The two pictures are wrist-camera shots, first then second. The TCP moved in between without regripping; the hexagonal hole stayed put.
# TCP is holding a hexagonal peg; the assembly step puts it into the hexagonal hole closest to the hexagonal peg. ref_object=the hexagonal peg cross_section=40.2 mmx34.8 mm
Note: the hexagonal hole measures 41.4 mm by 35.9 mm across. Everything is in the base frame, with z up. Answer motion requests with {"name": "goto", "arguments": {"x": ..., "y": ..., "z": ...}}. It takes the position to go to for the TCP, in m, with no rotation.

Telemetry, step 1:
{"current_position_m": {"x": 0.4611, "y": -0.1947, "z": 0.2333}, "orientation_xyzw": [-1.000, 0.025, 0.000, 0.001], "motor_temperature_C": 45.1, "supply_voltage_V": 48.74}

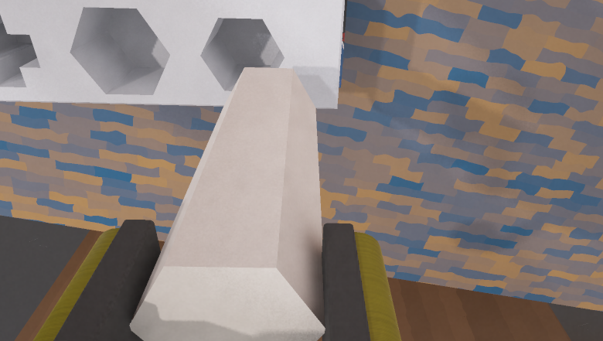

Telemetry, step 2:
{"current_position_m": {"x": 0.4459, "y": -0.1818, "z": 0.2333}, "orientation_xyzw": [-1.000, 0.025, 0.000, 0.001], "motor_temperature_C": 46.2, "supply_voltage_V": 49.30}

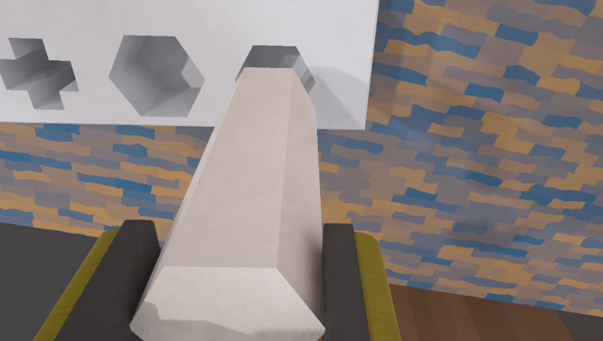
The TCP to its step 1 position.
{"name": "goto", "arguments": {"x": 0.4611, "y": -0.1947, "z": 0.2333}}
